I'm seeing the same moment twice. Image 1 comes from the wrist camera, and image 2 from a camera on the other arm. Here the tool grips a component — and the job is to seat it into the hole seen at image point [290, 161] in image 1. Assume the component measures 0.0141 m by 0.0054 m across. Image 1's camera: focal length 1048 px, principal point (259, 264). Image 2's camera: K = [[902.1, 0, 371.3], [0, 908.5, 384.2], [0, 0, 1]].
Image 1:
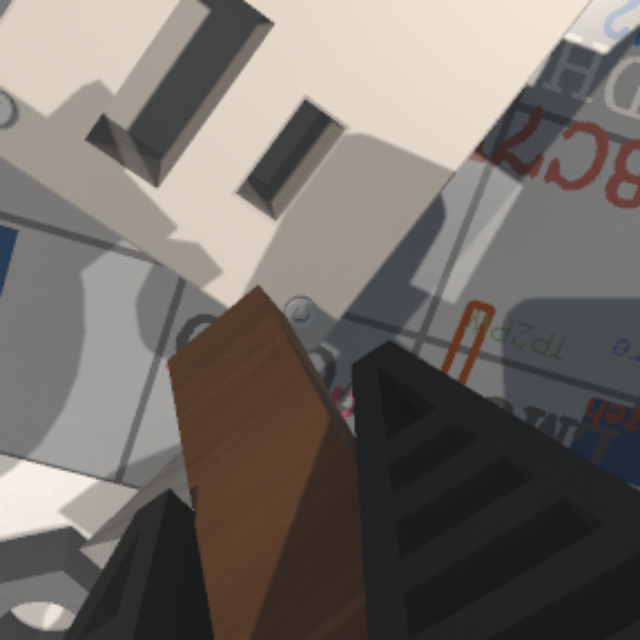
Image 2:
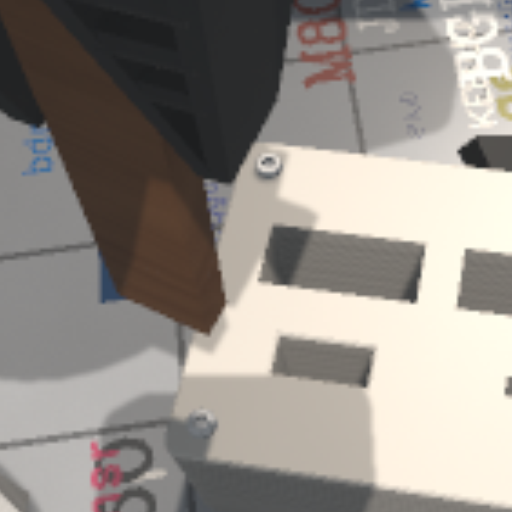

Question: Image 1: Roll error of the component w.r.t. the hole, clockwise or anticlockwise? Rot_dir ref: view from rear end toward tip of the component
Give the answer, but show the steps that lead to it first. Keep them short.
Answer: Across its tip, its midline runs from (184, 372) to (269, 301)
Matched to the hole, that would run from (194, 381) to (258, 292)
So it's rolled about 15° clockwise
So: Clockwise

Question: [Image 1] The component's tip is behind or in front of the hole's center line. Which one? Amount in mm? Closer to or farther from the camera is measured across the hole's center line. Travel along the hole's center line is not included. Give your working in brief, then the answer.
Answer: Image 1: tip at (226, 337), hole at (290, 161)
Image 2: tip at (172, 301), hole at (322, 359)
Let g be the gap along the axis, d the offset away from image 1's camera, and s the offset to the right in image 1
s ≈ -12.0 mm
In image 1 it looks 16.7 mm out along the axis: 0.23 g + 0.96 d + 0.18 s = 16.7
In image 2 it looks 11.9 mm out along the axis: 0.44 g - 0.39 d - 0.81 s = 11.9
Solving: g = 18.4 mm, d = 15.2 mm
So: 15.2 mm behind

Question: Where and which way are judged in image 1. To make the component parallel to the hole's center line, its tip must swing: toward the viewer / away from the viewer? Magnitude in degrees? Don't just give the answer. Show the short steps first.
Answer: If it were straight, the component would be seen about 22° from end-on
It's seen about 19° from end-on
Its rear end leans 22 - 19 = 3° toward the viewer, so its tip points away from the viewer
So: 3° toward

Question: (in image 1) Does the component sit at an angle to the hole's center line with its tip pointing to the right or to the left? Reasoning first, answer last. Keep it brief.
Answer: Tip at (226, 337)
50 mm back along its center line: (301, 547)
If it were straight, that would be at (243, 593)
The difference has a component of 66.0 px to the right
At about 13.56 px/mm, that's 66.0 / 13.56 = 4.9 mm
Its rear end leans asin(4.9 / 50) = 6° that way, so its tip points to the left
So: Left
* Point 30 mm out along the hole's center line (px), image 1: (314, 225)
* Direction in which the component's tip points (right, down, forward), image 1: [-0.14, -0.24, 0.96]
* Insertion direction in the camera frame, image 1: [-0.05, -0.31, 0.95]
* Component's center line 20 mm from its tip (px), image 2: (149, 225)
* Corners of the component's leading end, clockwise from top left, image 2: (139, 269), (222, 307), (207, 333), (122, 294)
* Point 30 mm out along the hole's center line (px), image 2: (302, 257)
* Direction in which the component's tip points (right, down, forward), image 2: [-0.07, 0.36, 0.93]
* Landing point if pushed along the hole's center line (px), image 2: (200, 358)
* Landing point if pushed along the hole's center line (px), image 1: (223, 285)
